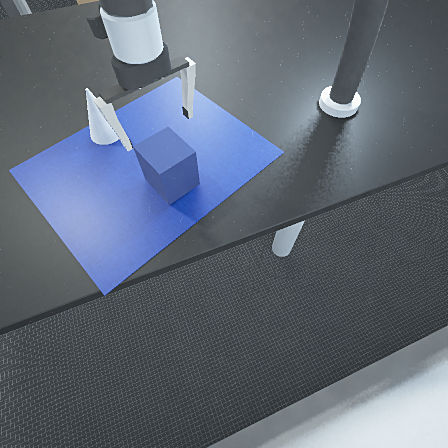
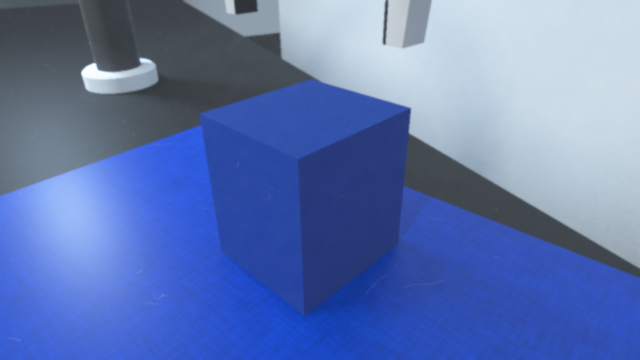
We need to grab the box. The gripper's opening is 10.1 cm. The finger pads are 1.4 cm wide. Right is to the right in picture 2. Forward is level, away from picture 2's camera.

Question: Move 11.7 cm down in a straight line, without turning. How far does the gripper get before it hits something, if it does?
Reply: All the way
